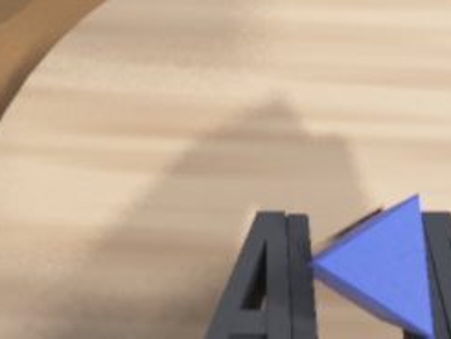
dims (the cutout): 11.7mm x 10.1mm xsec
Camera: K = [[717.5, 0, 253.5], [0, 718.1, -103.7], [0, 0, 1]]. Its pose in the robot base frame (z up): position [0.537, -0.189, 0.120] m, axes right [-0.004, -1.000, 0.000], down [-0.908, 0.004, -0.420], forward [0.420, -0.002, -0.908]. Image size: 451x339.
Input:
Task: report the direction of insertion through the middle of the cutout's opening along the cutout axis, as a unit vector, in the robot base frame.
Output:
[0.00, 0.00, -1.00]
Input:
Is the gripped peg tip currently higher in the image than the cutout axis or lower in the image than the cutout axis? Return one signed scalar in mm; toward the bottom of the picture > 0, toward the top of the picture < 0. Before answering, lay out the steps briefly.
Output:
Tip at x=349, y=266, cutout at x=356, y=255
Gap along the axis ≈ 7.6 mm
Pushed straight in, it lands at x=342, y=264
Its miss has a component of 8.0 px toward the bottom of the picture
Scale that way ≈ 8.92 px/mm
Offset = 8.0 / 8.92 = 0.9 mm
Answer: 0.9
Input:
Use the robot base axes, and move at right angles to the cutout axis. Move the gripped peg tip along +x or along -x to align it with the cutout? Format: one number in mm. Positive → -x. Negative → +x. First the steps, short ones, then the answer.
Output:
Move right ≈ 1.8 mm, along [0.00, -1.00, 0.00]
Move toward the bottom of the picture ≈ -0.9 mm, along [-1.00, 0.00, 0.00]
x: 1.8 × 0.0 + -0.9 × -1.0 = 0.9 mm
Answer: -0.9
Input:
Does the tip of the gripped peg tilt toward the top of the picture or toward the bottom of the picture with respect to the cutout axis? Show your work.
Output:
Tip at x=349, y=266
20 mm back along its center line: x=374, y=264
If it were straight, that would be at x=376, y=277
The difference has a component of 13.1 px toward the top of the picture
At about 12.43 px/mm, that's 13.1 / 12.43 = 1.1 mm
Its back end leans asin(1.1 / 20) = 3° that way, so its tip points toward the bottom of the picture
Answer: down
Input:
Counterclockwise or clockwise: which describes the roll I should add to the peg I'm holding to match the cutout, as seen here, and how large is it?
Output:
Clockwise, 2°.
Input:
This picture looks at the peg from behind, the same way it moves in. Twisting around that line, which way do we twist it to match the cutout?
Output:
Clockwise.
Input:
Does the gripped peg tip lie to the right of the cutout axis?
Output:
no
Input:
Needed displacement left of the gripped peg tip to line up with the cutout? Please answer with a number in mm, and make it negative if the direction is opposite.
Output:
-1.8
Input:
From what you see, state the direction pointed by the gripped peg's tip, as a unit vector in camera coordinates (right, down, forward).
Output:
[0.00, 0.47, 0.88]
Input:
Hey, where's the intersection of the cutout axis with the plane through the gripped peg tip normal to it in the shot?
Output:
x=364, y=258
